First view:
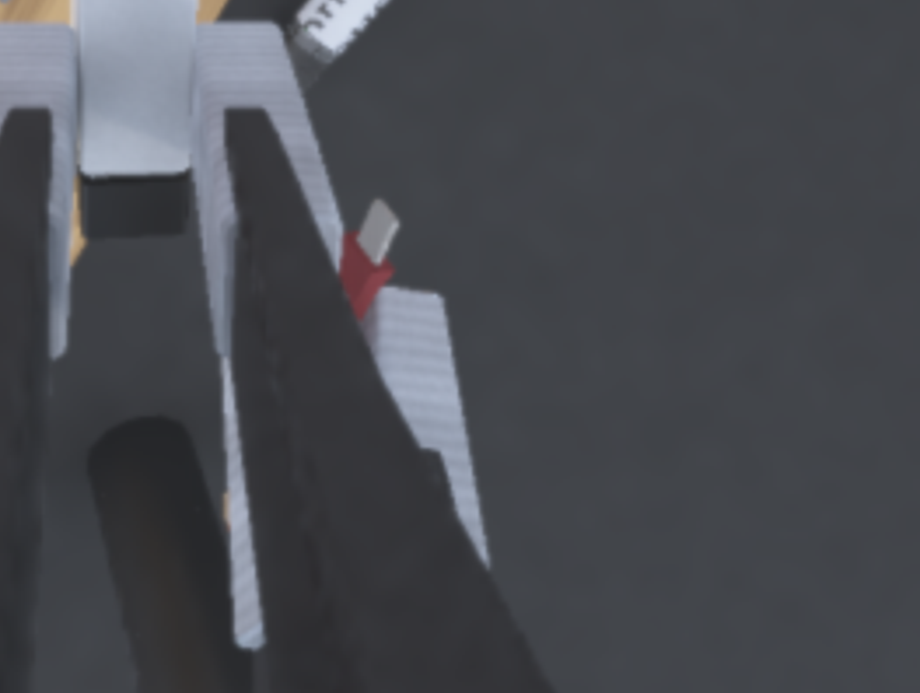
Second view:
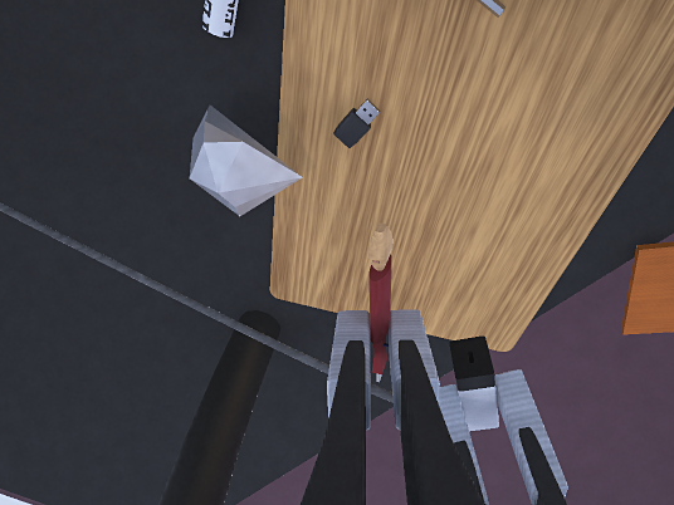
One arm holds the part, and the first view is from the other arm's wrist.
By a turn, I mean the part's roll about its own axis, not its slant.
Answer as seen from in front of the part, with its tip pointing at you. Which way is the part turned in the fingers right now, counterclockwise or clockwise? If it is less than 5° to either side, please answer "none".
counterclockwise
